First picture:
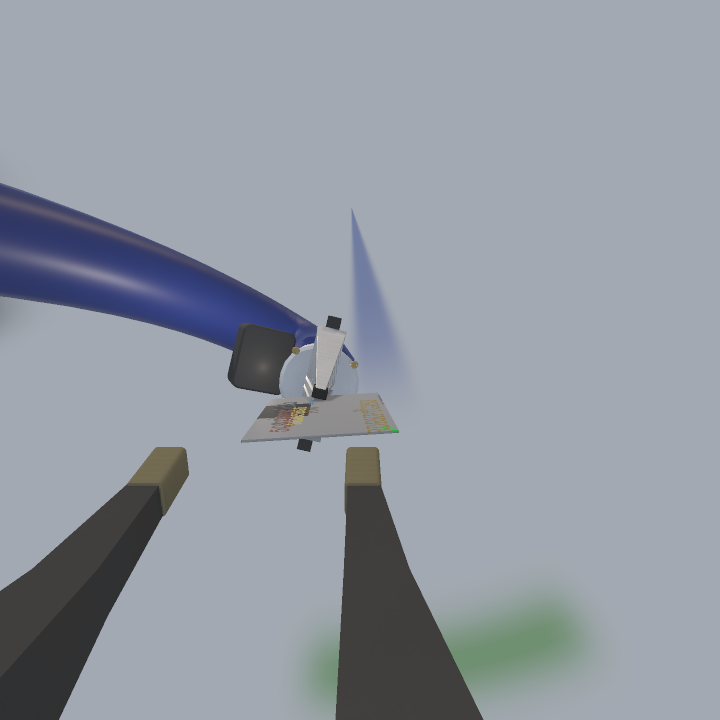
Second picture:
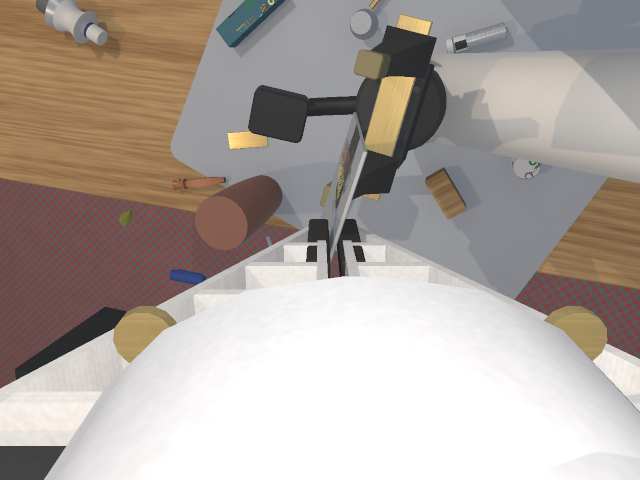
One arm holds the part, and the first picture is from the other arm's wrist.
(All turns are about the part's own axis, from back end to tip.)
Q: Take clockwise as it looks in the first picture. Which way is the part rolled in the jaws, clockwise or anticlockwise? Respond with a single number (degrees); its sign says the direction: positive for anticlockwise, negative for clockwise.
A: 16.7
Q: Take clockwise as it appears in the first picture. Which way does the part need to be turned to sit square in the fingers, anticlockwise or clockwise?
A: clockwise
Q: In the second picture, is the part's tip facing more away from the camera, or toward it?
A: away
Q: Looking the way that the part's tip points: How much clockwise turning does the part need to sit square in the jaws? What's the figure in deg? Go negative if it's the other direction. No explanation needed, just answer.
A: -16.7
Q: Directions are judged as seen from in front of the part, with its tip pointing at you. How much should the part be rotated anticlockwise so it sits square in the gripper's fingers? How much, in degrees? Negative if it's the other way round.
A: -16.7
